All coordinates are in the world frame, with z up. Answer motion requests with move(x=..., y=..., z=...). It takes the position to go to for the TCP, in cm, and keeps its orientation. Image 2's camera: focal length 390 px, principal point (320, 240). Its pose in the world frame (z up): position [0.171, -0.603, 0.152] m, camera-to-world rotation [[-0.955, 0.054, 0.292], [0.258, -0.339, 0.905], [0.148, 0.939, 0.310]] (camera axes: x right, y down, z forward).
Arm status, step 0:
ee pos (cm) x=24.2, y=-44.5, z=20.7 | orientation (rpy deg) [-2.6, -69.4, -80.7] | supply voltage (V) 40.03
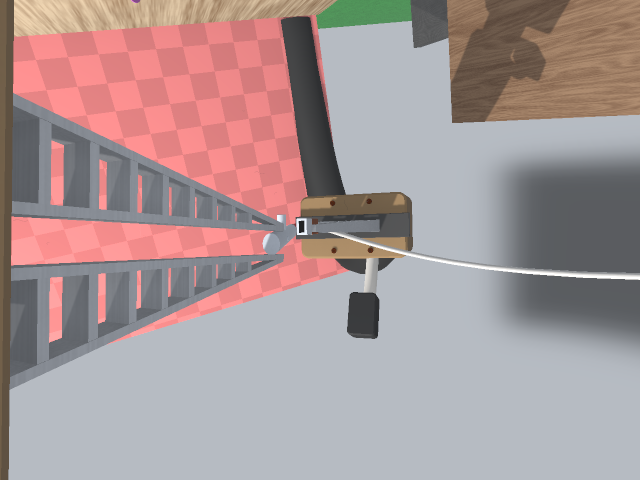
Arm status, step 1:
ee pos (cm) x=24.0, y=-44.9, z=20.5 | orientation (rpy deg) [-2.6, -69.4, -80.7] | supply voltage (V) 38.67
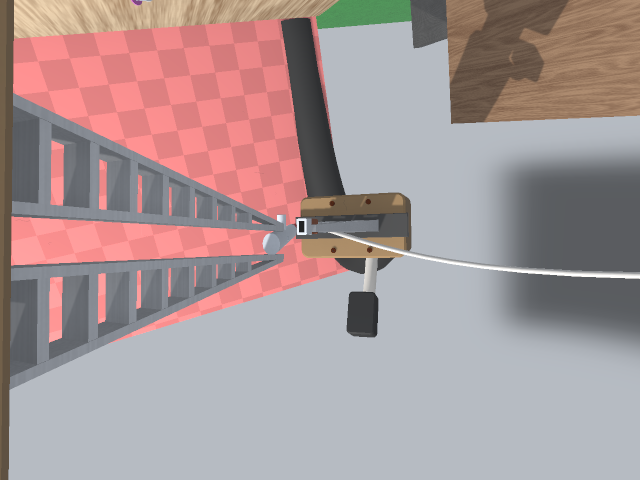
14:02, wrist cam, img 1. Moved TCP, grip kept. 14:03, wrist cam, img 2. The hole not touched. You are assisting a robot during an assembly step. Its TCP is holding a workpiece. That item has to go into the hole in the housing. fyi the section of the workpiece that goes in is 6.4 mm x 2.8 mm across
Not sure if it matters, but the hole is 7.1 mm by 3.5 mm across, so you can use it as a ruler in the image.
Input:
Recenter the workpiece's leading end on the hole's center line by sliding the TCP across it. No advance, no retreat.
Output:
move(x=23.9, y=-44.9, z=20.4)
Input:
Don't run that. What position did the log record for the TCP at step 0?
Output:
x=24.2, y=-44.5, z=20.7
